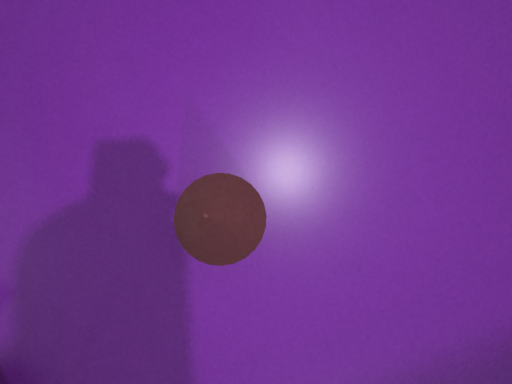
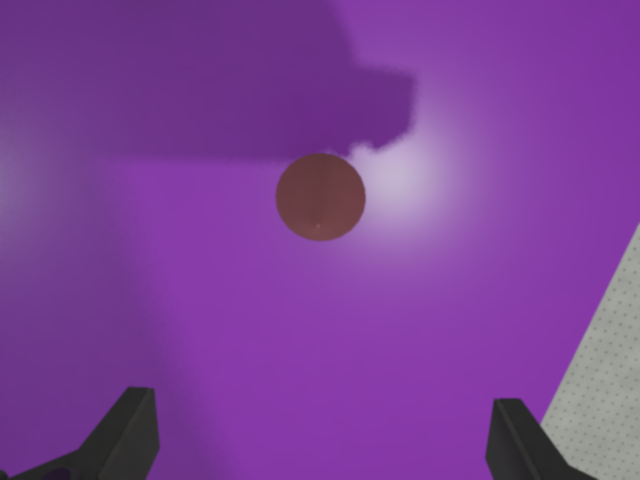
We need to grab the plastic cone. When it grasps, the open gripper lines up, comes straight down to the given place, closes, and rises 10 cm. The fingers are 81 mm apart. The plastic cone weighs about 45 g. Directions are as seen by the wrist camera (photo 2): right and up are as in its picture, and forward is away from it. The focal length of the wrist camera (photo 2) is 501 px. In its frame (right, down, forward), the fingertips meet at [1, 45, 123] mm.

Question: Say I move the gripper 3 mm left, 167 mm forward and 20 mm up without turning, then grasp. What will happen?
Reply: The fingers miss it, and close on air.
